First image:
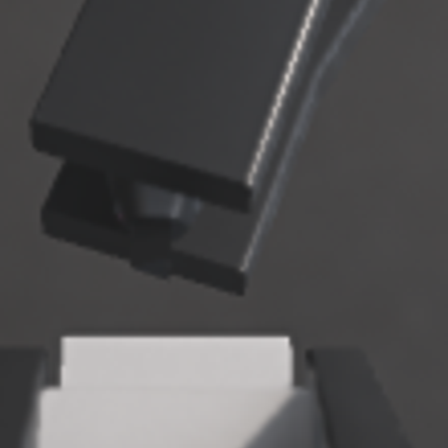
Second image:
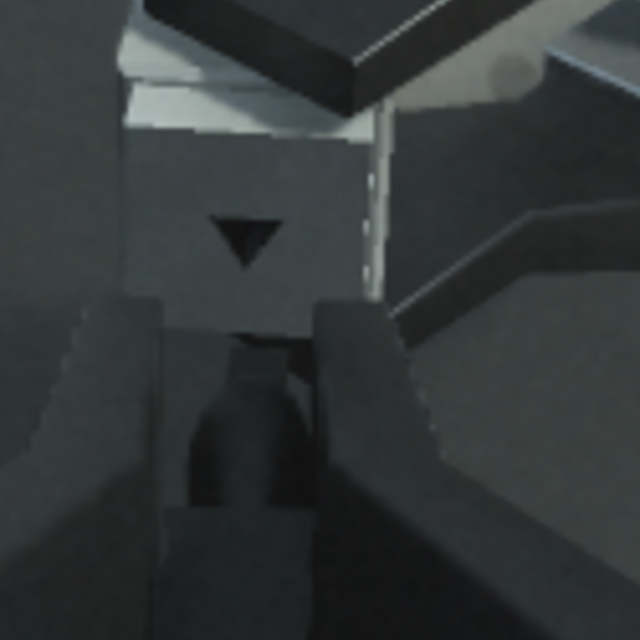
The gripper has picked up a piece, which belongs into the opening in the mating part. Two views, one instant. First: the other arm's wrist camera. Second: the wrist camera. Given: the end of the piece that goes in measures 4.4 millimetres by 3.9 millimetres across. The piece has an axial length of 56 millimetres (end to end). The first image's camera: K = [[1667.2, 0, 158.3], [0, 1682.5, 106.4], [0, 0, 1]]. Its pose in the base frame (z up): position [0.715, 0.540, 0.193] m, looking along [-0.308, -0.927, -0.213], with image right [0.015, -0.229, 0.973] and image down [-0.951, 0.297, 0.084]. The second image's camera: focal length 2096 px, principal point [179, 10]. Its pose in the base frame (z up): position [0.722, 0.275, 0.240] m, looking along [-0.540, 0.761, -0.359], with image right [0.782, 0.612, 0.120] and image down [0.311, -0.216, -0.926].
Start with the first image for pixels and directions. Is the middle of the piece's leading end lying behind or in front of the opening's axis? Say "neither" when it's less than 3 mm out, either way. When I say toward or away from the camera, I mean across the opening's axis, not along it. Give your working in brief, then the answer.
The first image: tip at [156, 269], opening at [176, 393]
The second image: tip at [259, 359], opening at [245, 236]
Let g be the gap along the axis, d the offset away from the first image's camera, and s the offset to the right in the first image
s ≈ -1.9 mm
In the first image it looks 11.8 mm out along the axis: 0.86 g - 0.51 d = 11.8
In the second image it looks 2.5 mm across the axis (right is positive): -0.99 d - 0.11 s = 2.5
Solving: g = 12.3 mm, d = -2.3 mm
Answer: neither
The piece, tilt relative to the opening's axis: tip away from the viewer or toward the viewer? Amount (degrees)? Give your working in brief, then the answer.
Tip at [156, 269]
10 mm back along its center line: [157, 185]
If it were straight, that would be at [157, 187]
The difference has a component of 2.0 px toward the viewer
At about 6.07 px/mm, that's 2.0 / 6.07 = 0.3 mm
Its tail end leans asin(0.3 / 10) = 2° that way, so its tip points away from the viewer
Answer: away, 2°
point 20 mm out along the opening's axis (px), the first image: [176, 220]
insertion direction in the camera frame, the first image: [-0.01, 0.76, -0.65]
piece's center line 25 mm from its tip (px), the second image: [239, 613]
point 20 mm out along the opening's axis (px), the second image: [219, 406]
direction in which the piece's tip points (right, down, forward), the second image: [0.09, -0.52, 0.85]
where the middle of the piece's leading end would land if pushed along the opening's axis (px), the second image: [273, 257]
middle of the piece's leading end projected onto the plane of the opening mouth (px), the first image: [155, 380]
